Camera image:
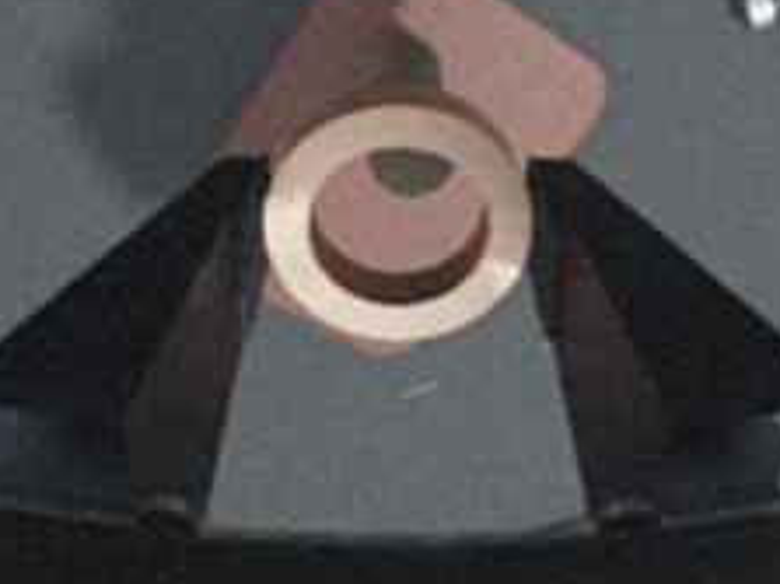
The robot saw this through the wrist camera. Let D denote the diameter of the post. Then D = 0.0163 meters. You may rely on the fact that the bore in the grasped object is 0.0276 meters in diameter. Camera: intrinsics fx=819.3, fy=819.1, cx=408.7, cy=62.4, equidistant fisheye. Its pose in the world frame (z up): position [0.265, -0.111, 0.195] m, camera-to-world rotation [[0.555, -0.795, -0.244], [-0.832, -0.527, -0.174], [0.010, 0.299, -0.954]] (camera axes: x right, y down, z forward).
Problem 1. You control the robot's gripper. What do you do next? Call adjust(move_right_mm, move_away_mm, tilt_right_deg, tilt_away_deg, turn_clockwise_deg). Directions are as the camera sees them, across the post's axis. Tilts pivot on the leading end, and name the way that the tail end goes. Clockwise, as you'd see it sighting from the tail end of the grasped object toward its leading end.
adjust(2.4, 2.0, 0, 0, 0)
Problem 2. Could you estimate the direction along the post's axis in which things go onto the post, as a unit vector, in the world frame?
[0.00, 0.00, -1.00]
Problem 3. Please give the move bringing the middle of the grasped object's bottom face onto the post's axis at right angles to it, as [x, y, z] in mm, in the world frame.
[-0.3, -3.2, 0.0]
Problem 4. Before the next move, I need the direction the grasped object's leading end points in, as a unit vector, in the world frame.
[-0.01, 0.00, -1.00]
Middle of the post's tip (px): (411, 158)
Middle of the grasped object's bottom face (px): (398, 199)
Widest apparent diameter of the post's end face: 88 px
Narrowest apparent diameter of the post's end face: 80 px
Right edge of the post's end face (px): (455, 157)
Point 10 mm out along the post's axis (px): (412, 181)
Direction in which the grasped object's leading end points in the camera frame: [-0.02, -0.30, 0.95]
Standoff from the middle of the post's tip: 20.7 mm
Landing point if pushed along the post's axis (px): (398, 148)
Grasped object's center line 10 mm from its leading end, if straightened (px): (398, 229)
